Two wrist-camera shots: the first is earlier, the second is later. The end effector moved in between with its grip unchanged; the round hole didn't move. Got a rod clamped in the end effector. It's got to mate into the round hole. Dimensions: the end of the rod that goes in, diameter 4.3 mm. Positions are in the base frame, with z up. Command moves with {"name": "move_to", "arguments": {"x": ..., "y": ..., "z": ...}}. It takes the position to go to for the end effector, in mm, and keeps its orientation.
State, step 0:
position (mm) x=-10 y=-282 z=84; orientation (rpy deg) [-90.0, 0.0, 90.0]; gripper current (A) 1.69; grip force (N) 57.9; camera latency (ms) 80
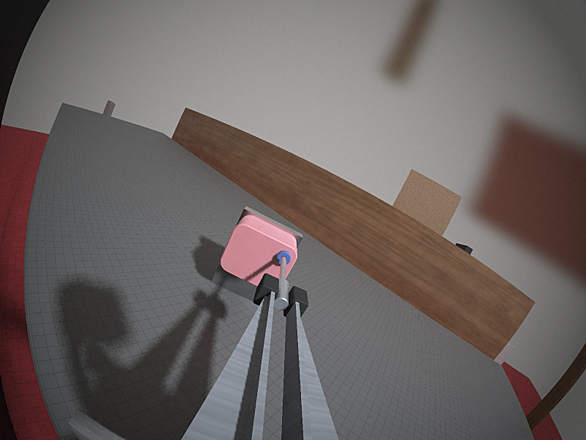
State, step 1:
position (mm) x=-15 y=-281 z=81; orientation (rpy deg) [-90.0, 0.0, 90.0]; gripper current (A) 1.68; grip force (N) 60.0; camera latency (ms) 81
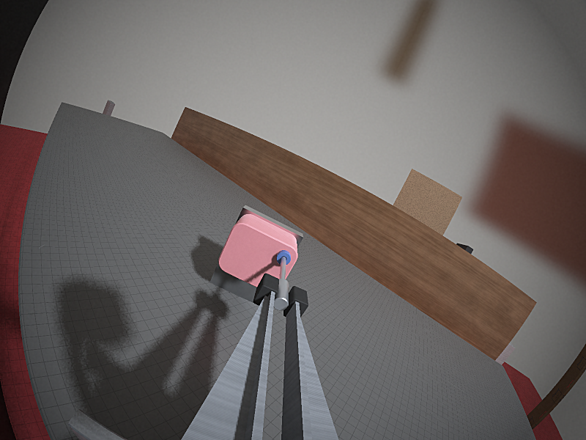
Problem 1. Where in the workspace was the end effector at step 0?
x=-10 y=-282 z=84
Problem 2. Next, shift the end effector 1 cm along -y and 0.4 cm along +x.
{"name": "move_to", "arguments": {"x": -11, "y": -291, "z": 81}}
